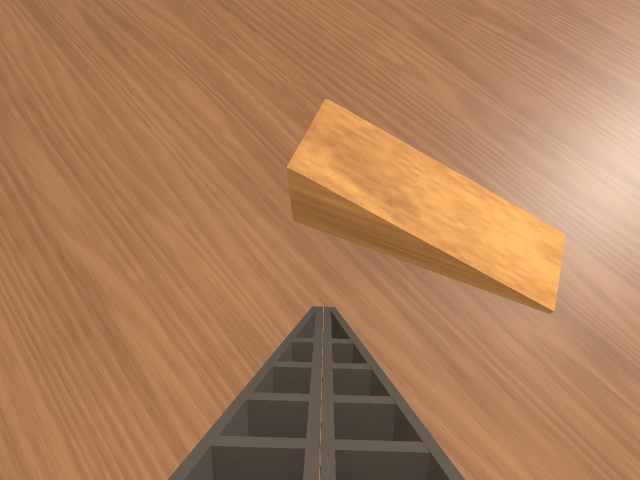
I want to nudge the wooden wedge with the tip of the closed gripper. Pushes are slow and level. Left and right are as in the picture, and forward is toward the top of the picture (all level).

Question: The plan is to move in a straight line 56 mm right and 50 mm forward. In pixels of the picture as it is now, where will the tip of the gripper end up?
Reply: (467, 195)

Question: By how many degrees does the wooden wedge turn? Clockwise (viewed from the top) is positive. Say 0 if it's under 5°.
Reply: -41

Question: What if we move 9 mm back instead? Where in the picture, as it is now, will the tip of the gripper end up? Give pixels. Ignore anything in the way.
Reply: (323, 346)

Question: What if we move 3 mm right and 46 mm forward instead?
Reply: (330, 202)

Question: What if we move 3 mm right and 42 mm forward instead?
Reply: (330, 211)
